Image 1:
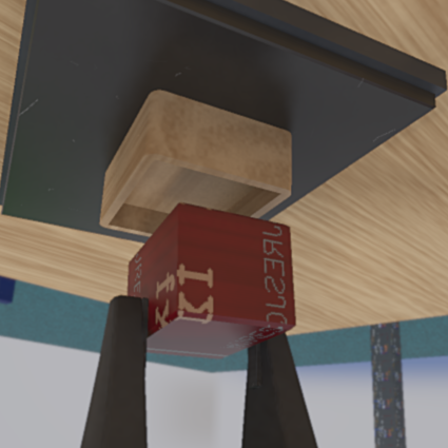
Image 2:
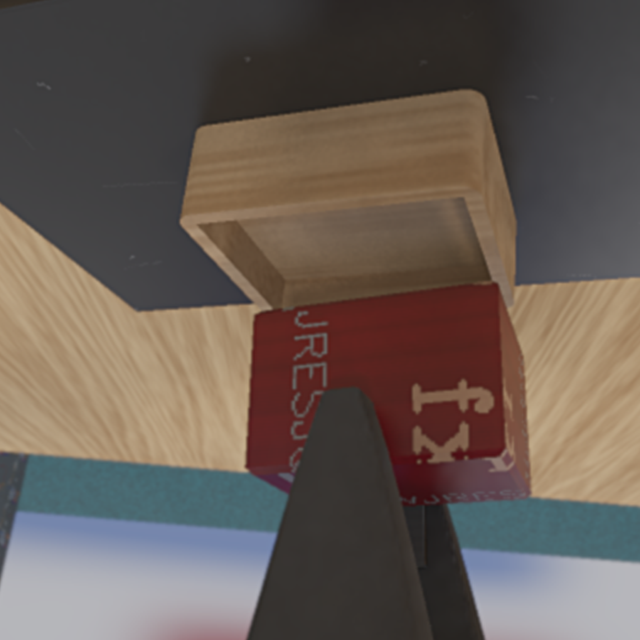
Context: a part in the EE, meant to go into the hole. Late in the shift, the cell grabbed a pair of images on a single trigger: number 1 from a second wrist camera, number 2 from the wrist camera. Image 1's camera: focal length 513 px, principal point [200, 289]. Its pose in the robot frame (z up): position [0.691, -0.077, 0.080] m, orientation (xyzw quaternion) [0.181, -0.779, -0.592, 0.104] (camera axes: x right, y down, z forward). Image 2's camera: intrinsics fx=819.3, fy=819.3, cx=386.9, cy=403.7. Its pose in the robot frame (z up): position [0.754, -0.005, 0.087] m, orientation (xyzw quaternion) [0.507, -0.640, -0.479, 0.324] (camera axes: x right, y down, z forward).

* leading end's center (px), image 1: [202, 242]
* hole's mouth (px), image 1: [187, 210]
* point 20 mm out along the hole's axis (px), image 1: [182, 285]
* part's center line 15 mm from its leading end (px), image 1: [202, 302]
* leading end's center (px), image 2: [396, 331]
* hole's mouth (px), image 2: [358, 266]
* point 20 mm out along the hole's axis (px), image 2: [346, 386]
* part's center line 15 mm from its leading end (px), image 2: [397, 425]
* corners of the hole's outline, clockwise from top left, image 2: [195, 224], [464, 196], [500, 303], [280, 317]
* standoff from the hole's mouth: 11 mm
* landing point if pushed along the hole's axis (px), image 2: [401, 269]
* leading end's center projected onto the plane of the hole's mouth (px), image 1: [204, 202]
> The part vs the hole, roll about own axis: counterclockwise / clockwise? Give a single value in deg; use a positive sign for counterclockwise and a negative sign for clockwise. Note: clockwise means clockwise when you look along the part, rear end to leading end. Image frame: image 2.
0.0
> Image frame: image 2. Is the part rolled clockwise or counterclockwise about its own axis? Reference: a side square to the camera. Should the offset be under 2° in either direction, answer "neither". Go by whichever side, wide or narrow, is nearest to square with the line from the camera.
counterclockwise
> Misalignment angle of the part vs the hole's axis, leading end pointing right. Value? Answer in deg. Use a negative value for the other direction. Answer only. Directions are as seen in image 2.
-4.1
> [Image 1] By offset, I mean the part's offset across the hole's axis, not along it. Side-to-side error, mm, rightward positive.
4 mm
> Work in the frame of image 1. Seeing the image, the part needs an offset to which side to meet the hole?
The left
